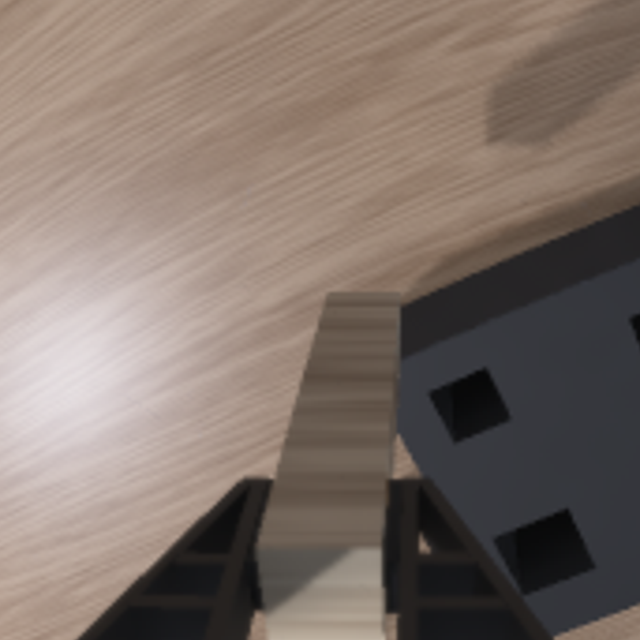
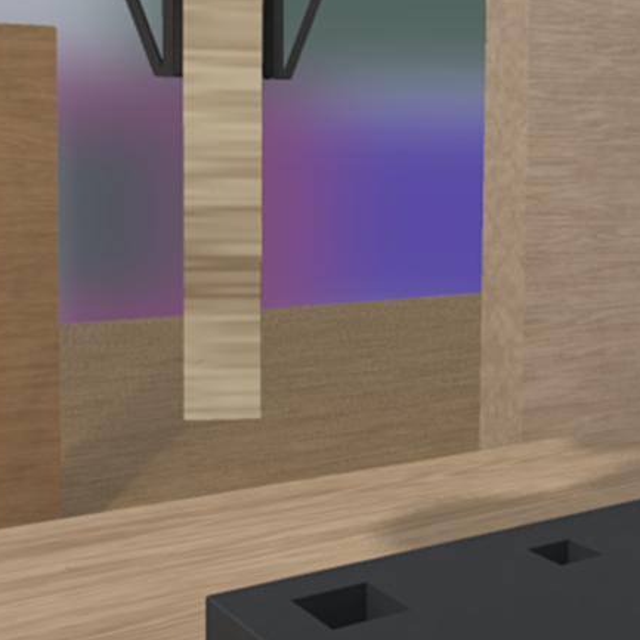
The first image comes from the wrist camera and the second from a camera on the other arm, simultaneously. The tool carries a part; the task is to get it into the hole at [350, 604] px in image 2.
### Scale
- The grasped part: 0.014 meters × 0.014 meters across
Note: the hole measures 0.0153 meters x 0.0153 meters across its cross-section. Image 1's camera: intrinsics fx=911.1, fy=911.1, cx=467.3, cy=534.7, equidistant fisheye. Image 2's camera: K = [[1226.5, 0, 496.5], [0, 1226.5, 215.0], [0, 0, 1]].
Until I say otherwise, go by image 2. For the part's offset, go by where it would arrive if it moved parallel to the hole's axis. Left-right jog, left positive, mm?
-22.8 mm
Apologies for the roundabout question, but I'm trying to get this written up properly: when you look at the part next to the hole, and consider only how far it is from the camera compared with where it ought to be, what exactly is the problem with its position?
It's too far from the camera
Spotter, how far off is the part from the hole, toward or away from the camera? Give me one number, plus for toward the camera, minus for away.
-30.9 mm
